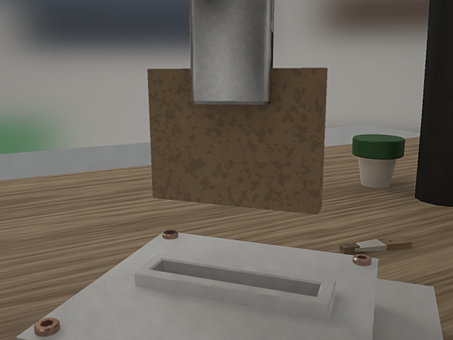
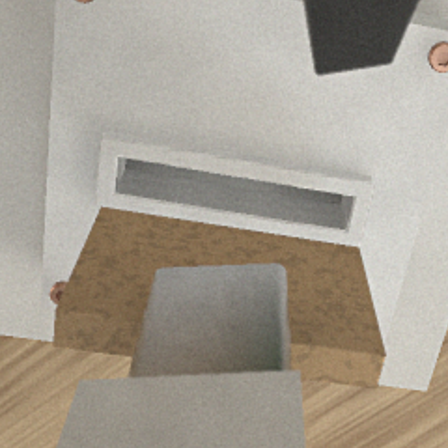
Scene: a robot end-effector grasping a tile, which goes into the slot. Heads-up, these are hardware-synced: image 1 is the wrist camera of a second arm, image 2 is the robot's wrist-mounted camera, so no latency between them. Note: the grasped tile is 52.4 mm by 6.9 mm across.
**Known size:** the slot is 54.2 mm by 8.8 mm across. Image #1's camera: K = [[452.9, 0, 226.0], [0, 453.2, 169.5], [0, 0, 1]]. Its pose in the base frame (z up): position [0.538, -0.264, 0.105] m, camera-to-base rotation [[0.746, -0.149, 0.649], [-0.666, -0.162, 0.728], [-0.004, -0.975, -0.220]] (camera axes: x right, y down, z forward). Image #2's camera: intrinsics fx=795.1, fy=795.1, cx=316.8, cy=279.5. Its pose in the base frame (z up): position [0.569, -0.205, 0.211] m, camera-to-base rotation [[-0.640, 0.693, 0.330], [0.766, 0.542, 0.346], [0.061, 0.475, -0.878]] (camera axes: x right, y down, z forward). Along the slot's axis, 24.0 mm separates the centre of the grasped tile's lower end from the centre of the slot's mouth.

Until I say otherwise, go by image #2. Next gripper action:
It's lined up and straight, so slide it straight in.
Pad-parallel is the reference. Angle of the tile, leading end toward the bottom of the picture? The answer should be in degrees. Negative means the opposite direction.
0
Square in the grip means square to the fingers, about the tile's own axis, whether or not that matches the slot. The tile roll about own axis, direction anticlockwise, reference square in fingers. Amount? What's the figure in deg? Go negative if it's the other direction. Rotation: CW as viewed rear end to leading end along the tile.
-12
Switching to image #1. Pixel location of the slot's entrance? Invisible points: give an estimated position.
(232, 275)
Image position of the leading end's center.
(233, 202)
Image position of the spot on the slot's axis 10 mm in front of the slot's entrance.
(232, 246)
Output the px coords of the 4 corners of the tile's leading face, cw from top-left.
(152, 198), (162, 192), (321, 208), (318, 215)
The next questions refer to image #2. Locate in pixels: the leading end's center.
(230, 242)
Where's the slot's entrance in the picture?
(235, 195)
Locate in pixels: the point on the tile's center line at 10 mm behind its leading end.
(229, 264)
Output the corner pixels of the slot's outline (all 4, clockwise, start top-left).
(117, 157), (354, 197), (346, 231), (114, 193)
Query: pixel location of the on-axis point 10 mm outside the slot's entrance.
(234, 213)
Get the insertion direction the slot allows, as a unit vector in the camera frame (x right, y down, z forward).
[-0.06, -0.47, 0.88]
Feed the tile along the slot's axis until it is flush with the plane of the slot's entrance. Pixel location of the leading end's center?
(234, 196)
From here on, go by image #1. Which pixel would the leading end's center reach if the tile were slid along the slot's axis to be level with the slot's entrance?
(233, 275)
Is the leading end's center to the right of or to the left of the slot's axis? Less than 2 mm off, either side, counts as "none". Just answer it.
none
